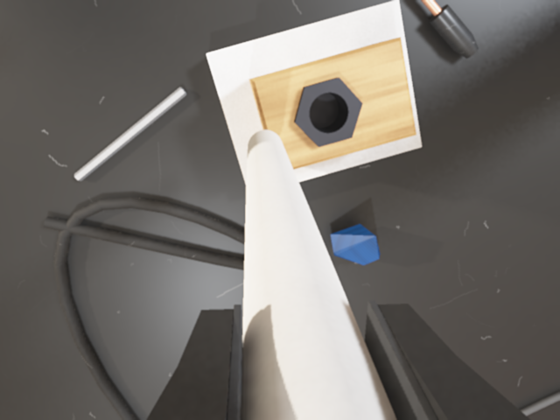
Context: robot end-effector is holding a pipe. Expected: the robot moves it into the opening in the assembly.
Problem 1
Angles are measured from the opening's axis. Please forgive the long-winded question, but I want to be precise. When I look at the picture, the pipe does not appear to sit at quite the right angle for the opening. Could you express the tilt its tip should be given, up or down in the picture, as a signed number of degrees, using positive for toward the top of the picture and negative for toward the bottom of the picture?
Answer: -2°

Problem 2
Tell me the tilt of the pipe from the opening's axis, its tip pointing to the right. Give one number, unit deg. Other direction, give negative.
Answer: 1

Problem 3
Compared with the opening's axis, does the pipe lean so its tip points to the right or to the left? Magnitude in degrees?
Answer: right, 1°

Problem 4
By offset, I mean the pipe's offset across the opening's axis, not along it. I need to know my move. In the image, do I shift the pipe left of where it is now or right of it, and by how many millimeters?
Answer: Right of it, 24.1 mm

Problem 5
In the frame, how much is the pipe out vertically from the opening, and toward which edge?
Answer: 11.2 mm, toward the bottom edge

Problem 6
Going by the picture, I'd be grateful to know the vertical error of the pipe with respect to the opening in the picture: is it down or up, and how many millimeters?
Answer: Down, 11.2 mm
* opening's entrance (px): (328, 113)
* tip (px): (265, 147)
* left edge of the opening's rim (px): (309, 113)
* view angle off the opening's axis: 13°
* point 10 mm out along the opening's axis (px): (334, 115)
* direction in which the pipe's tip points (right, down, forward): [-0.07, -0.33, 0.94]

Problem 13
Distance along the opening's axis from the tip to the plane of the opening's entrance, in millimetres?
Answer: Unclear from nearly end-on: probably 0 to 12 mm. A side view would help.
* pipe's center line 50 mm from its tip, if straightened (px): (276, 180)
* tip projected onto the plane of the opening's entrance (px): (263, 144)
